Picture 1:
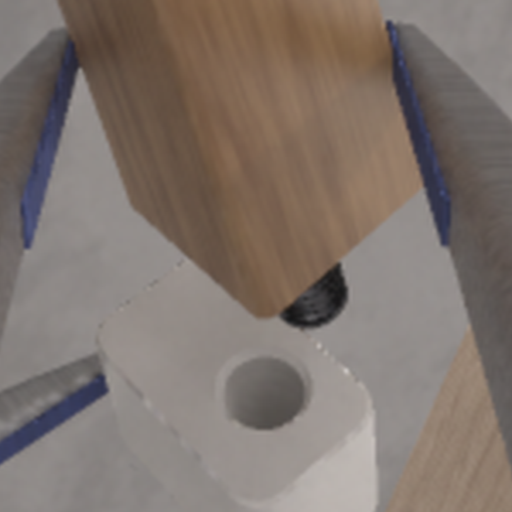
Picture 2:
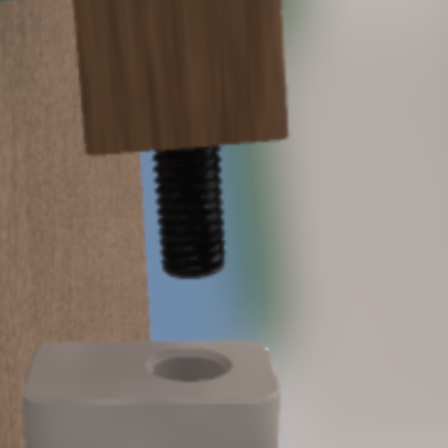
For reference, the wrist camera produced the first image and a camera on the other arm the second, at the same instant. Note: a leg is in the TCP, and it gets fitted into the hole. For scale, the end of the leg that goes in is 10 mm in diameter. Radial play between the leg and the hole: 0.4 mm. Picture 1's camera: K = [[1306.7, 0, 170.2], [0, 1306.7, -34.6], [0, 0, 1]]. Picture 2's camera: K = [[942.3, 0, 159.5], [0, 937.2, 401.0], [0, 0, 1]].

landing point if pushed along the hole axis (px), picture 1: (316, 353)
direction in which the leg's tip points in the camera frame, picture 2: [0.08, 0.86, 0.51]
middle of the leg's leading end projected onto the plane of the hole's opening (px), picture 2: (193, 343)
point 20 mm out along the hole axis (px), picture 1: (249, 296)
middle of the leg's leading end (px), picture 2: (194, 267)
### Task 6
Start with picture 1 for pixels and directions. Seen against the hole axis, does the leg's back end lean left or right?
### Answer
left
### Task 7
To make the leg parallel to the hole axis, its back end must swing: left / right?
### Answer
right
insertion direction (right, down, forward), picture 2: [0.00, 0.91, 0.42]
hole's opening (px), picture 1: (263, 388)
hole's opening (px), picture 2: (188, 364)
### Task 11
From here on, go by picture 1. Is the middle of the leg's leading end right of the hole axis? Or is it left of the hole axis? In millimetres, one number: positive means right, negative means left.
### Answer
7.5
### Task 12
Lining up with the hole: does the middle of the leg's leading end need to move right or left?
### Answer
left
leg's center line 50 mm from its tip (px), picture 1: (218, 16)
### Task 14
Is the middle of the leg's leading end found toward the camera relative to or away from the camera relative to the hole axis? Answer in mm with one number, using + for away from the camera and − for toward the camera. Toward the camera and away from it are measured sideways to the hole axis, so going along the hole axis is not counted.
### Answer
4.3
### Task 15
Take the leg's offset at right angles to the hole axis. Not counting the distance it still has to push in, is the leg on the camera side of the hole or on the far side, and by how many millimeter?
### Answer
On the far side, 4.3 mm.
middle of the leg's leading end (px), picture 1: (310, 298)
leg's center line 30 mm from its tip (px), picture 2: (180, 62)
